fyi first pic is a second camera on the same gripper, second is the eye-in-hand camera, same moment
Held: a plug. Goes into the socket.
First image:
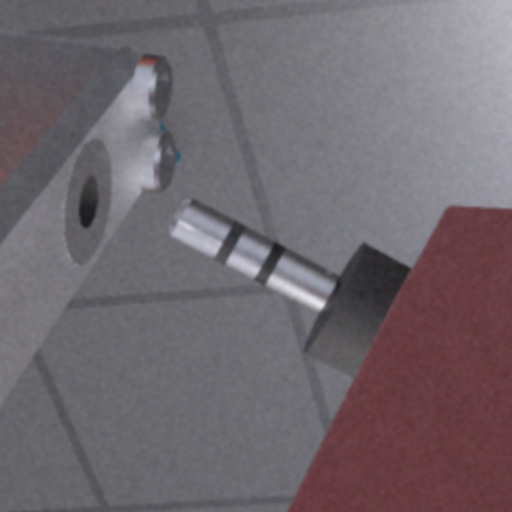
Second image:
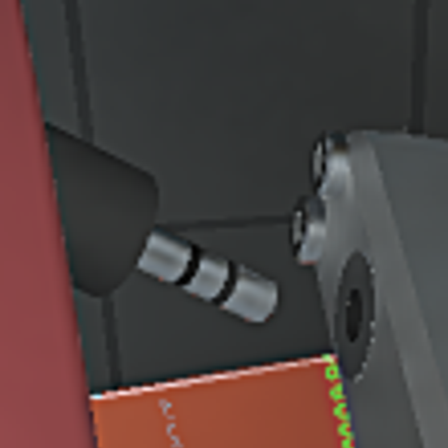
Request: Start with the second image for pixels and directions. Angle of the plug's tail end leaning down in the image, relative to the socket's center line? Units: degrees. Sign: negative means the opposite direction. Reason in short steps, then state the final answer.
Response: Tip at (268, 304)
10 mm back along its center line: (163, 254)
If it were straight, that would be at (141, 289)
The difference has a component of 36.5 px up in the image
At about 13.15 px/mm, that's 36.5 / 13.15 = 2.8 mm
Its tail end leans asin(2.8 / 10) = 16° that way, so its tip points down in the image
So: -16
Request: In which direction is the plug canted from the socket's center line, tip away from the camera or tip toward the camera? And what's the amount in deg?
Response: 19° away
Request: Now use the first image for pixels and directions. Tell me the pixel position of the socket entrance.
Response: (88, 202)
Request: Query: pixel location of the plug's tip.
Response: (176, 214)
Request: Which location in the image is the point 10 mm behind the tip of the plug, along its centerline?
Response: (289, 274)
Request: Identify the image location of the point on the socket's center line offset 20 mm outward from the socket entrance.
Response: (341, 235)
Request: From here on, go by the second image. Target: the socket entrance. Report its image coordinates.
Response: (354, 315)
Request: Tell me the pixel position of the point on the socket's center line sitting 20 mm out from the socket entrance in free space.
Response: (102, 285)
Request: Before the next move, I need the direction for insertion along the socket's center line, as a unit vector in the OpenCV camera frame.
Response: [0.99, 0.12, 0.03]
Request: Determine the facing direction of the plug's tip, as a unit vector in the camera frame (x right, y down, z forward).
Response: [0.85, 0.44, 0.28]
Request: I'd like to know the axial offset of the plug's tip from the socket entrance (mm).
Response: 6.9
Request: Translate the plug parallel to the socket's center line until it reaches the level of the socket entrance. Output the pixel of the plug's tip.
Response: (354, 314)
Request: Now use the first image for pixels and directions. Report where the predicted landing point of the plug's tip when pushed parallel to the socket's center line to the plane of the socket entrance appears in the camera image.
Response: (88, 202)
